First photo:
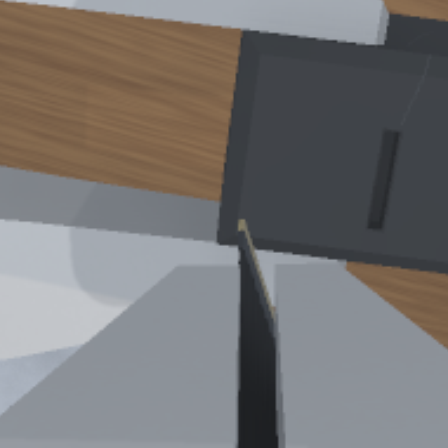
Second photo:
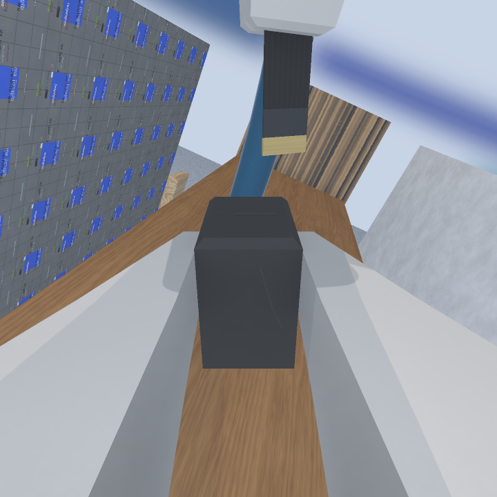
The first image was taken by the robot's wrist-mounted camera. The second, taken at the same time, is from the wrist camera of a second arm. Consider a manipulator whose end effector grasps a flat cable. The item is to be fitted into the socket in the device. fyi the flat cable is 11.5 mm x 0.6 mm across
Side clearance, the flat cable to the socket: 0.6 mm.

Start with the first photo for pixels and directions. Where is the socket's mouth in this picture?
x=383, y=181
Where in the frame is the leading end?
x=257, y=267
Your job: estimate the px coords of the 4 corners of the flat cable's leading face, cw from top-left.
x=238, y=220, x=244, y=218, x=274, y=313, x=269, y=314
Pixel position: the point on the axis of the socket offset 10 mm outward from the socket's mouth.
x=392, y=203
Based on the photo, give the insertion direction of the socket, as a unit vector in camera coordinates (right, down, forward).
[0.03, -0.34, 0.94]
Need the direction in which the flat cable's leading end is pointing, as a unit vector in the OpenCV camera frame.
[0.03, -0.34, 0.94]
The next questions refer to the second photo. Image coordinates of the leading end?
x=284, y=153
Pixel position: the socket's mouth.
x=255, y=214
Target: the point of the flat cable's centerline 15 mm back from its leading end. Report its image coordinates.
x=287, y=84
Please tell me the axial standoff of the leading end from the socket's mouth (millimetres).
21
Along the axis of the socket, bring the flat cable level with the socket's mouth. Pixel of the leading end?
x=280, y=234
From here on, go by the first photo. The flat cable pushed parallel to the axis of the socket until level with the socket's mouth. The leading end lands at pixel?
x=256, y=214
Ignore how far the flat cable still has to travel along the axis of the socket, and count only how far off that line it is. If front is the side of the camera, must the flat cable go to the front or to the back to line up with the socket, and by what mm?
To the front, 1 mm.
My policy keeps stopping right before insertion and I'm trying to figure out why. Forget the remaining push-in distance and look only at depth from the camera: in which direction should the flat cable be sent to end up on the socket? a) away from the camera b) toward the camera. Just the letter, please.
b
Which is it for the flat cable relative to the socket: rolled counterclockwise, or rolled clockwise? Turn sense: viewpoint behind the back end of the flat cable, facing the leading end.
counterclockwise
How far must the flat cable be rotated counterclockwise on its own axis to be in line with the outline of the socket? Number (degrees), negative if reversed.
-25
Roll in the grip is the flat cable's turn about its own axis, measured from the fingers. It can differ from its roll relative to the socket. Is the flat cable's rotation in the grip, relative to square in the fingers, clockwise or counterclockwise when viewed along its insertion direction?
Counterclockwise
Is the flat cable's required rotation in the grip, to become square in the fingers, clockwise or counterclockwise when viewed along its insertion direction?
Clockwise
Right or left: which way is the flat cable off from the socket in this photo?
It's off to the left.
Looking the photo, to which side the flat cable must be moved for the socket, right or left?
Right
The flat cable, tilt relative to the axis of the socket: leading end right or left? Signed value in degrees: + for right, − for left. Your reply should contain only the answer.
0
